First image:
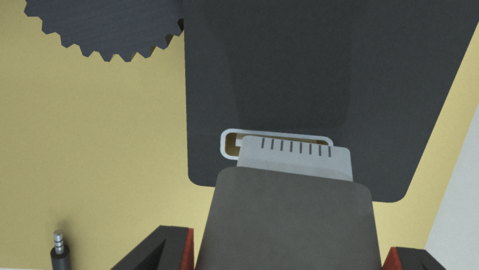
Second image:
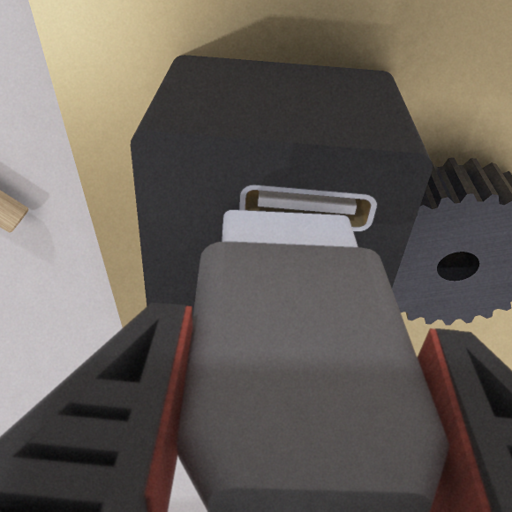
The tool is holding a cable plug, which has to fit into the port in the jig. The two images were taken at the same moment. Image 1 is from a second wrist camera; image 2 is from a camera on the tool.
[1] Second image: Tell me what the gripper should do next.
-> Tilt the cable plug's tail end 4.3 degrees left and 3.7 degrees away from the camera, pivoting on its tip. Move the cable plug 4 mm right and 2 mm towards the camera. Then guide it straight in.
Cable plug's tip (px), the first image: x=294, y=152
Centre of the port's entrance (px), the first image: x=275, y=148
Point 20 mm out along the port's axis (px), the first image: x=276, y=210
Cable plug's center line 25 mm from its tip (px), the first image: x=289, y=245
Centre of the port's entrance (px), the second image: x=306, y=208
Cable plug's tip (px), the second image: x=285, y=226
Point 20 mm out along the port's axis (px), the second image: x=310, y=284
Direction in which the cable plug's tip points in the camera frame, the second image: [0.00, -0.53, 0.85]
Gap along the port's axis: 4 mm
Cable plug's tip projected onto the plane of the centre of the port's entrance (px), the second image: x=285, y=215
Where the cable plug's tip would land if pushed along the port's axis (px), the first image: x=293, y=142
